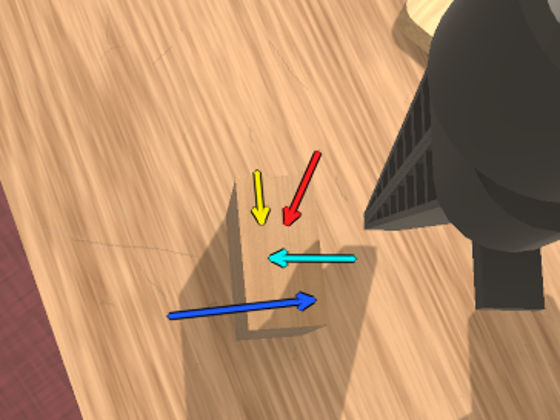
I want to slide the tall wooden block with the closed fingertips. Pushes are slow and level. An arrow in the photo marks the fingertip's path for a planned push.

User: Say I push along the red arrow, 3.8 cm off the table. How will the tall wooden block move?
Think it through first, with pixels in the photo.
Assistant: The push goes from (317, 153) to (287, 222).
In the photo, it goes mostly down.
The center of mass is at (271, 263).
The push's line passes through the center of mass.
Pushing down, through the center of mass, slides it with almost no turn.
Answer: It slides along with almost no turn.
